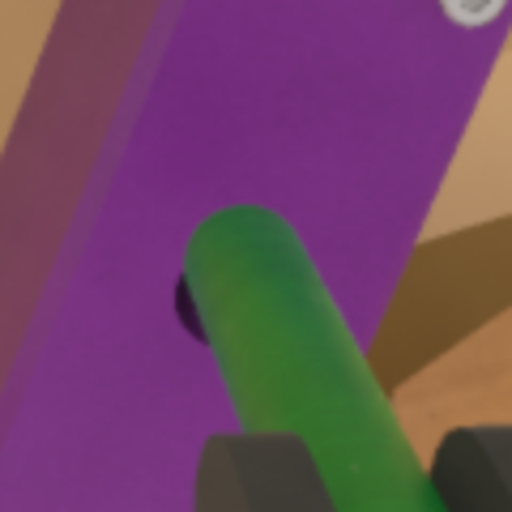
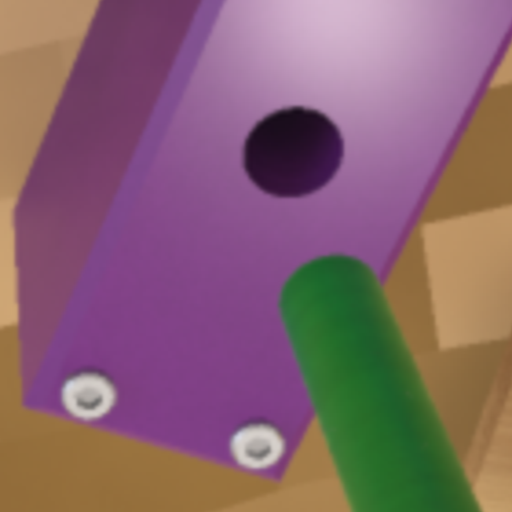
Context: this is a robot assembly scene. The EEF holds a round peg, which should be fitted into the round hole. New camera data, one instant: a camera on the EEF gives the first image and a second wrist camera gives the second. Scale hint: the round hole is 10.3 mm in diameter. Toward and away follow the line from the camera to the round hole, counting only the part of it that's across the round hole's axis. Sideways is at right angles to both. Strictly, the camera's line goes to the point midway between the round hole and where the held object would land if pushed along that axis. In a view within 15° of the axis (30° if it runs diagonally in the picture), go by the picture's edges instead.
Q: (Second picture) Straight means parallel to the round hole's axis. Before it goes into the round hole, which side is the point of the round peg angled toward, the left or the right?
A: It's angled toward the left.
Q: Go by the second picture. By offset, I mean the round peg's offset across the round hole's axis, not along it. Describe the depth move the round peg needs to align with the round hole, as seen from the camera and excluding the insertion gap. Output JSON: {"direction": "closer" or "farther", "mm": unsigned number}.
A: {"direction": "closer", "mm": 8.4}
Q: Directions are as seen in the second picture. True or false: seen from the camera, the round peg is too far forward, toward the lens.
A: False
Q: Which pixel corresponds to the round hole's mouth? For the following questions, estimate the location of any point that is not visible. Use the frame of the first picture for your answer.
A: (230, 296)
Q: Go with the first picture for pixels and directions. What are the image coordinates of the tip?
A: (243, 261)
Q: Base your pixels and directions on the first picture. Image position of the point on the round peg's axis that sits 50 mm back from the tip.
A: (345, 486)
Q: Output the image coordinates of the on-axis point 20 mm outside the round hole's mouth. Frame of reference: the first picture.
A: (273, 369)
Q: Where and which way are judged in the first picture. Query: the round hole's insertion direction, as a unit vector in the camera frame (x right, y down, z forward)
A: [-0.02, -0.28, 0.96]
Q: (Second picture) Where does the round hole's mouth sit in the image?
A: (293, 152)
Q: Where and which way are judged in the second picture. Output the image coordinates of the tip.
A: (330, 299)
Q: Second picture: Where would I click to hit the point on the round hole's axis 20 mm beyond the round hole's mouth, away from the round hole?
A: (322, 249)
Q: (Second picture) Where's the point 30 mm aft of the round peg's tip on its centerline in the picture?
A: (402, 478)
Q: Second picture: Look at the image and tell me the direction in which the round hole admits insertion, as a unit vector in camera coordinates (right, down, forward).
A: [-0.02, -0.53, 0.84]
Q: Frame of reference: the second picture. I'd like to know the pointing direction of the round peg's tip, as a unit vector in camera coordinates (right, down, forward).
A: [-0.08, -0.53, 0.84]
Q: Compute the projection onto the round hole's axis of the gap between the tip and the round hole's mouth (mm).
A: 15.5 mm
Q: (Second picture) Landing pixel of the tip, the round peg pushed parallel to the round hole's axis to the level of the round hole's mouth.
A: (307, 223)
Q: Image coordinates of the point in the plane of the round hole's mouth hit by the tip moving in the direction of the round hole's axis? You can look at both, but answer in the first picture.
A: (211, 211)
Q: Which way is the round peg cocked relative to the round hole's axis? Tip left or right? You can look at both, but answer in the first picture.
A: Right
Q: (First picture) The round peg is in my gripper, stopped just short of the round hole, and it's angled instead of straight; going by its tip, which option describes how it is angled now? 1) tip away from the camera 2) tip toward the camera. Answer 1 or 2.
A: 1
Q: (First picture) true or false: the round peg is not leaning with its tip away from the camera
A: false
